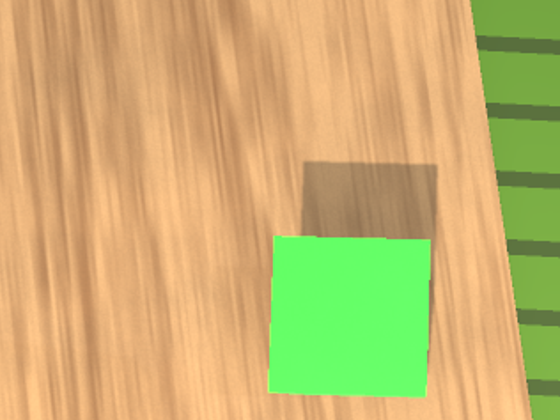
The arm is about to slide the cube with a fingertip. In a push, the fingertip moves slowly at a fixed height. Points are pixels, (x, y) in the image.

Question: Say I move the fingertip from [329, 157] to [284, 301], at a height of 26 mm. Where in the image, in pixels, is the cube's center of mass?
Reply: [357, 325]

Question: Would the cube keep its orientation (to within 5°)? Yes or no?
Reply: No
